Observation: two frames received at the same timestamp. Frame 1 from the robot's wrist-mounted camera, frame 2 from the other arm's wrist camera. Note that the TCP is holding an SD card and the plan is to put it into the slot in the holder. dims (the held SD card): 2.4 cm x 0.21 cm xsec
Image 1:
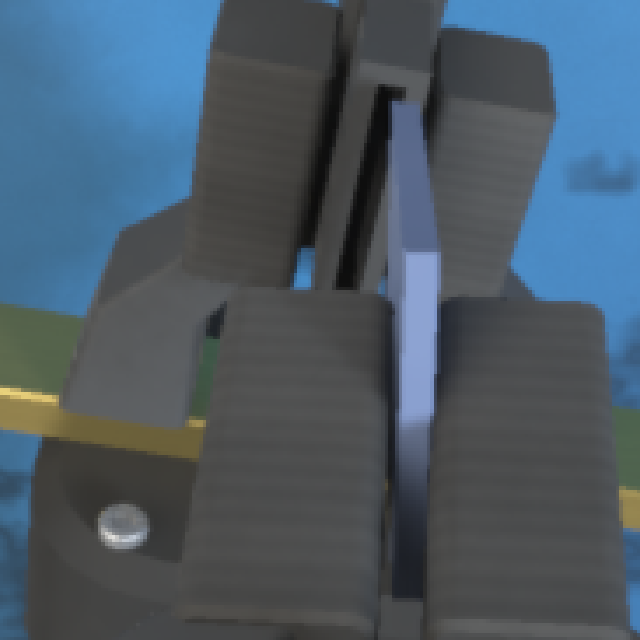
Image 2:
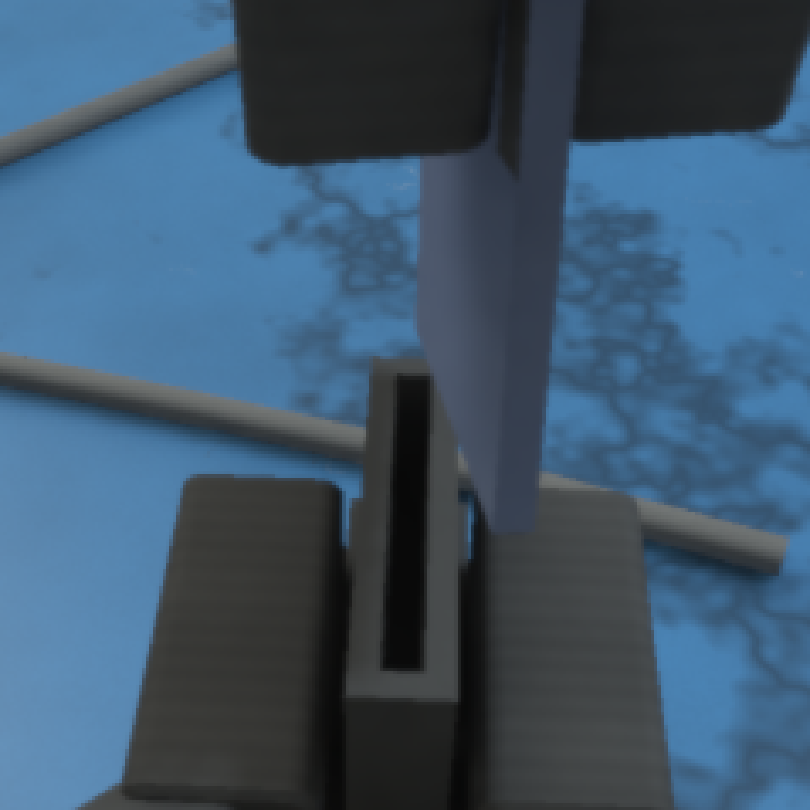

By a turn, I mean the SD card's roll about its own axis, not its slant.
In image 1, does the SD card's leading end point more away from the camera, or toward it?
Away
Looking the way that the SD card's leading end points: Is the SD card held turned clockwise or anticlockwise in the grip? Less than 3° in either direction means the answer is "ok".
ok
